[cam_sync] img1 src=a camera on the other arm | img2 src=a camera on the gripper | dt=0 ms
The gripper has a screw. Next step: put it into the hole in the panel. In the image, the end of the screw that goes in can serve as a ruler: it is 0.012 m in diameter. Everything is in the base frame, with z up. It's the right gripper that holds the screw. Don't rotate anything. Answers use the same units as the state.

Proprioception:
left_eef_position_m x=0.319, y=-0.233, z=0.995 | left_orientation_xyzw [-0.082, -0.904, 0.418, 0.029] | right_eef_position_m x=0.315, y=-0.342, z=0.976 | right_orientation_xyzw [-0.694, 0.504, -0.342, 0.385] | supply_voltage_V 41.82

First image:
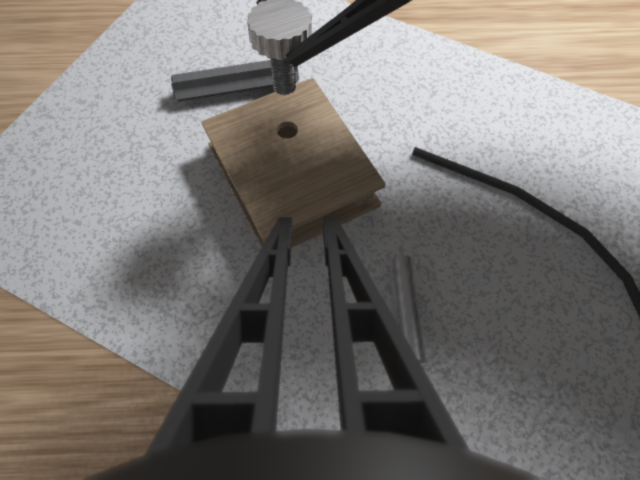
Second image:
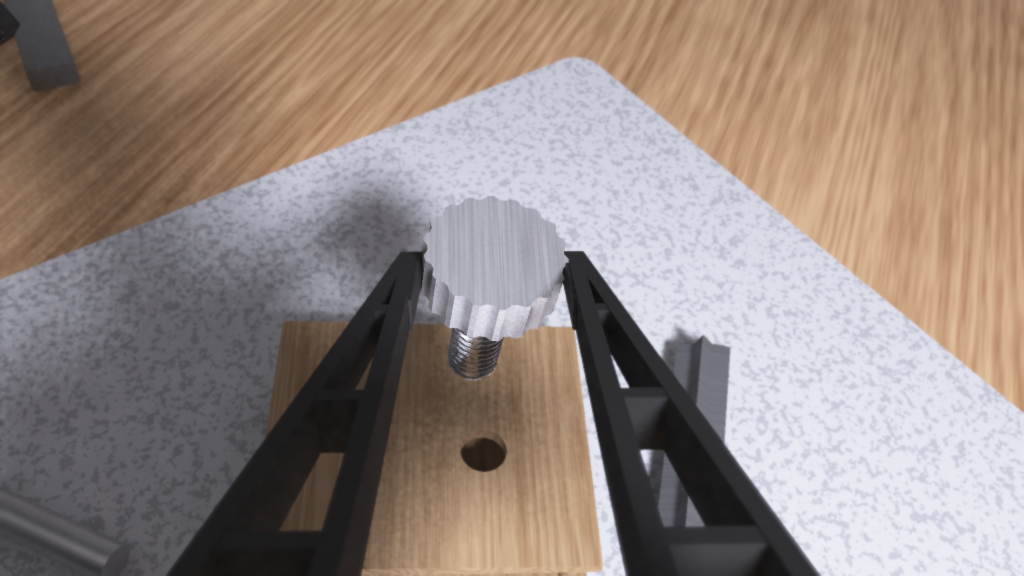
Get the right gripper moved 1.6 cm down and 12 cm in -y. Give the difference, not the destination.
x=0.000, y=-0.120, z=-0.016

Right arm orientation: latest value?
[-0.694, 0.504, -0.342, 0.385]
